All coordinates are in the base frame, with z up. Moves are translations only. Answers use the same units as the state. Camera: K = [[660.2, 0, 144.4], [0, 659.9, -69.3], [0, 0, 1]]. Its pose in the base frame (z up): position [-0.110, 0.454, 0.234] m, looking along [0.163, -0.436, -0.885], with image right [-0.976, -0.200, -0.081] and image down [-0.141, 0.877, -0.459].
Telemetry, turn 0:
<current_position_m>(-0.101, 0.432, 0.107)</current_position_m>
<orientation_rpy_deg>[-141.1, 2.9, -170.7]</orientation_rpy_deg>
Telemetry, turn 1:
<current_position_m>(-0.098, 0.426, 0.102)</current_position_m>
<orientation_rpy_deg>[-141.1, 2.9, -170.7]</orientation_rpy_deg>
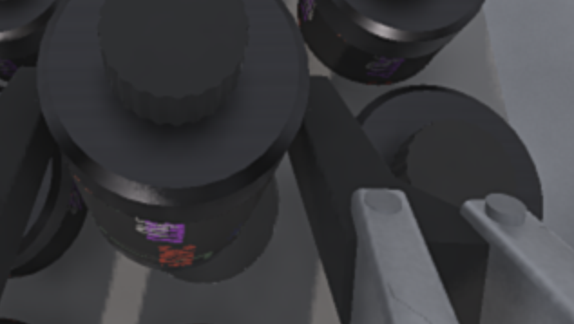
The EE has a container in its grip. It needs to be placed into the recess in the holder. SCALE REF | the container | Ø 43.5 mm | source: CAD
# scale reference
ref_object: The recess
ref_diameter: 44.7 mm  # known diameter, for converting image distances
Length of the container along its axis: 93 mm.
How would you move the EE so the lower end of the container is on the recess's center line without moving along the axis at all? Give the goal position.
(-0.106, 0.427, 0.102)
